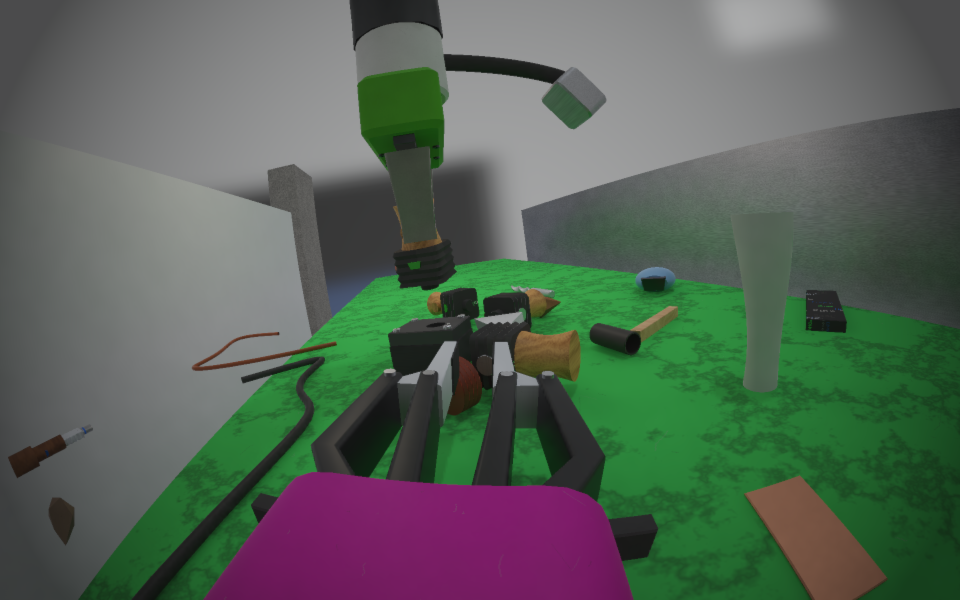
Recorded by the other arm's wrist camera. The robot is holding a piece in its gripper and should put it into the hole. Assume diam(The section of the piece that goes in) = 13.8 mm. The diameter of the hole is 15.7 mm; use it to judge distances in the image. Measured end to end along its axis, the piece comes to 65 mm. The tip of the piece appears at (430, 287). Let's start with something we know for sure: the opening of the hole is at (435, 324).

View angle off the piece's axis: 76°
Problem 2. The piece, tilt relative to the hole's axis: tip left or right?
Right
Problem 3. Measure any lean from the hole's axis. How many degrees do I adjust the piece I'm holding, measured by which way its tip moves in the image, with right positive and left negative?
-3°
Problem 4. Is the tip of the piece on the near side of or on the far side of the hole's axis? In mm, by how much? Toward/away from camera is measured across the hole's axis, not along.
Unclear from this view: probably between 11 mm to the near side and 5 mm to the far side. A closer look or another angle would help.
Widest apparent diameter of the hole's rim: 20 px
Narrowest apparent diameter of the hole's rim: 4 px
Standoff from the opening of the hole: 31 mm
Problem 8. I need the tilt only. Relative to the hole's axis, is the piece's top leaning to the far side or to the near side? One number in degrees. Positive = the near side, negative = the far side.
8
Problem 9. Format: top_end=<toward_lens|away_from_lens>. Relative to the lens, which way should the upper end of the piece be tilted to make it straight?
top_end=away_from_lens
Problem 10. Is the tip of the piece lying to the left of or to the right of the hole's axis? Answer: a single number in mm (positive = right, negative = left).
0
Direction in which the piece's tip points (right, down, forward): [0.17, 0.94, 0.30]
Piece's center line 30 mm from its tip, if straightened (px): (424, 248)
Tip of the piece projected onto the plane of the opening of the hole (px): (436, 326)
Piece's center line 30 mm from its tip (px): (422, 249)
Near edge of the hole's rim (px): (436, 326)
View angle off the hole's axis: 78°
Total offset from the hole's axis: 7 mm
